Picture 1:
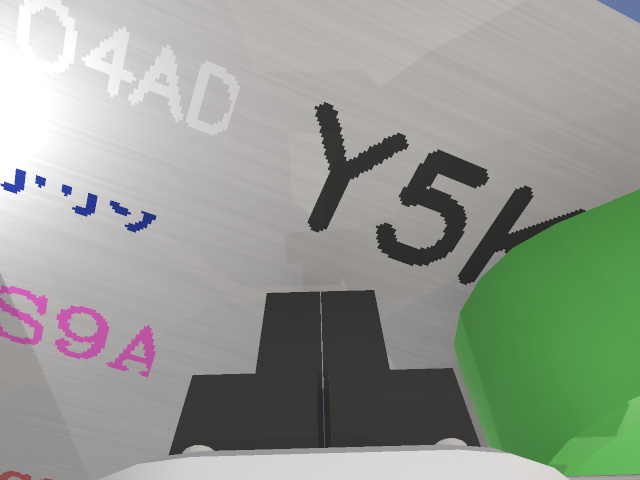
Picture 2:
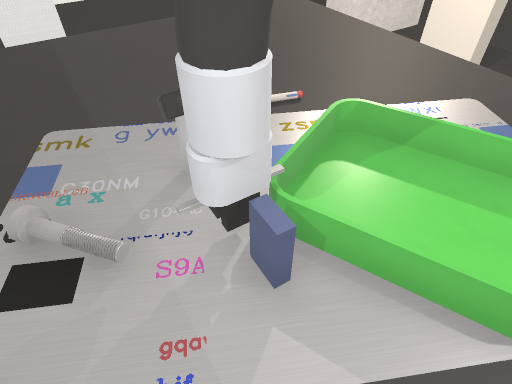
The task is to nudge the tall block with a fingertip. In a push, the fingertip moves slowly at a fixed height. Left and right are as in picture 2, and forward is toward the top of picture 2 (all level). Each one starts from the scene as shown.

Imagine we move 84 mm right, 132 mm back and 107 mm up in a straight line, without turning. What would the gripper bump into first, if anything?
The tall block

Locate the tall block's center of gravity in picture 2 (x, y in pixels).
(270, 242)

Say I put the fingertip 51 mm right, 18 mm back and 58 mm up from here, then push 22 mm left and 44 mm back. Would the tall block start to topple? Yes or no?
Yes

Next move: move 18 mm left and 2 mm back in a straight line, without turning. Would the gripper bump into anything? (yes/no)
no

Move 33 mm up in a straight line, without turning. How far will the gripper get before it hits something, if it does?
All the way
